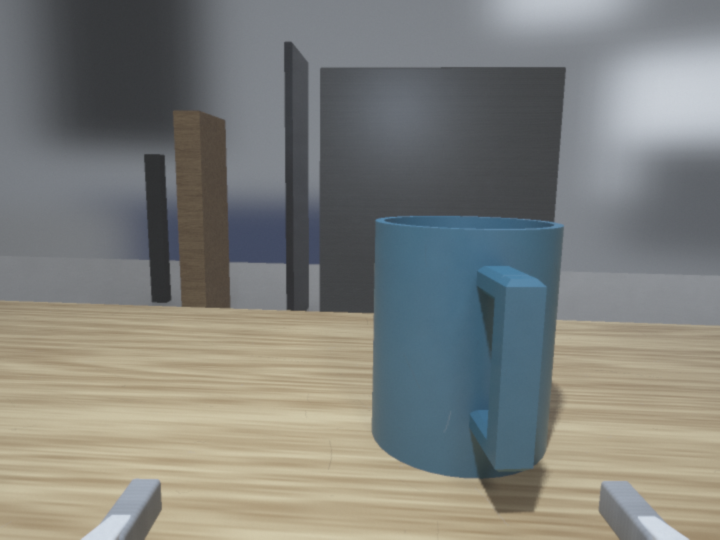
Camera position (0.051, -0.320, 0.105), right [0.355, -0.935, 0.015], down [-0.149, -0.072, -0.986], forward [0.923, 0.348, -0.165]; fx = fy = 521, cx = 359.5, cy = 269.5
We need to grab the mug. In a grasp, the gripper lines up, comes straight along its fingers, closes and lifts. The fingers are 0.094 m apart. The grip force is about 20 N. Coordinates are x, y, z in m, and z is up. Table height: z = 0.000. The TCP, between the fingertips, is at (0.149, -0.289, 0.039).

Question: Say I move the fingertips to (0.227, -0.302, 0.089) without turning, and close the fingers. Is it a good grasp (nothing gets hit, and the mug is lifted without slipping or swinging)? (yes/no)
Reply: no

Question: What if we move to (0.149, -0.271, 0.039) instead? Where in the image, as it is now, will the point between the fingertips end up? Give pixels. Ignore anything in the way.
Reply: (307, 477)

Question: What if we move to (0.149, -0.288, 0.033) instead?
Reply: (378, 521)

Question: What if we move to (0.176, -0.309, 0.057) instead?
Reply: (496, 385)
